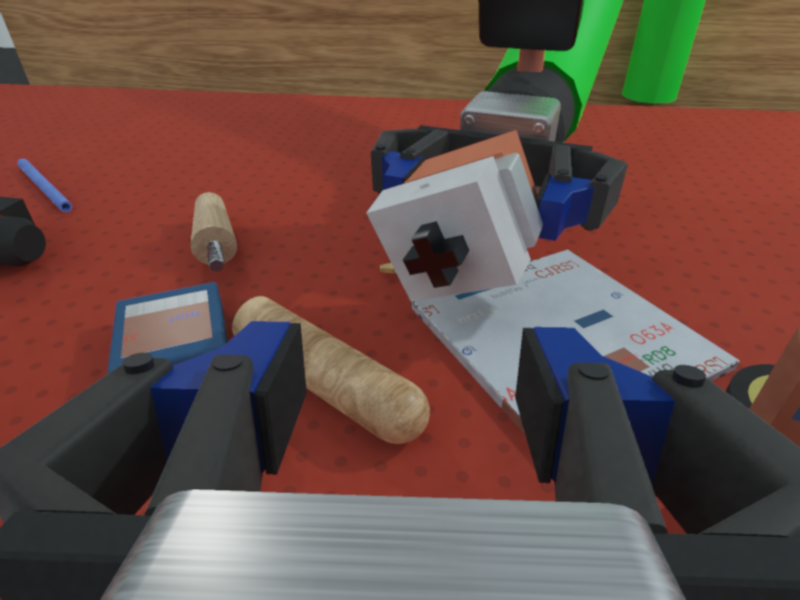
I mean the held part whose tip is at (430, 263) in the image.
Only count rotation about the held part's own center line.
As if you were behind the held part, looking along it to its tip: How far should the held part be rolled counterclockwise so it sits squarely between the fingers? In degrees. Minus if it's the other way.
25
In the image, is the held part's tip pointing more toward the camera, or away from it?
Toward
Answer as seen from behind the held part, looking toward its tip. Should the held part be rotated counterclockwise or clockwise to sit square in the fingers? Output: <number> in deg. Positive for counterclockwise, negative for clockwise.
25
